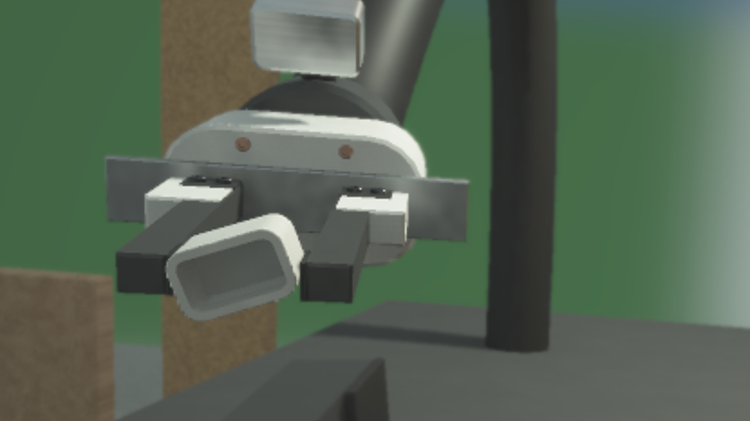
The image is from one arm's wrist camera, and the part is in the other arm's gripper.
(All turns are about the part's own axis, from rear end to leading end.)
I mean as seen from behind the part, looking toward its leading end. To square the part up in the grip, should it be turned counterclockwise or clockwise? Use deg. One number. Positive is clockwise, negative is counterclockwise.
-20
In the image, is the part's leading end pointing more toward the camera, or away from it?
toward
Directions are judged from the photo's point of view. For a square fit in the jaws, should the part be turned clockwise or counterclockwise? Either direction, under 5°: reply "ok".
clockwise
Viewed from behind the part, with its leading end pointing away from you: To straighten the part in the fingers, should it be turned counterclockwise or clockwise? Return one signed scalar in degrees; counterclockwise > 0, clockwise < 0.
20
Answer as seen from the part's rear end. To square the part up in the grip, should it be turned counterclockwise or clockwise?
counterclockwise
